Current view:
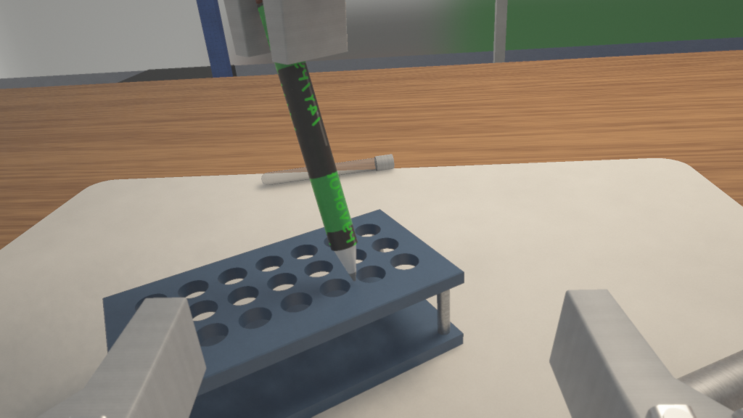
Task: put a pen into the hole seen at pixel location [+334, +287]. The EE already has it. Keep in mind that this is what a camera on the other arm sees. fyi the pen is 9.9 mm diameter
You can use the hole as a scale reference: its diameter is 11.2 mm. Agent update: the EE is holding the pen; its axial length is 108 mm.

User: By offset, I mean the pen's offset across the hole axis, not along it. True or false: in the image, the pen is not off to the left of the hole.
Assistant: True

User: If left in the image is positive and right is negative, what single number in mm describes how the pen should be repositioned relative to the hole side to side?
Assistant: +7.4 mm

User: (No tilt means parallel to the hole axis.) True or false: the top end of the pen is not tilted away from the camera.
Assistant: False

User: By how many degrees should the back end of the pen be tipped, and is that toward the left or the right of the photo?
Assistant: 9°, toward the right.

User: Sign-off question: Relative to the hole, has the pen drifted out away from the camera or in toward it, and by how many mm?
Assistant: Out away from the camera, 1.0 mm
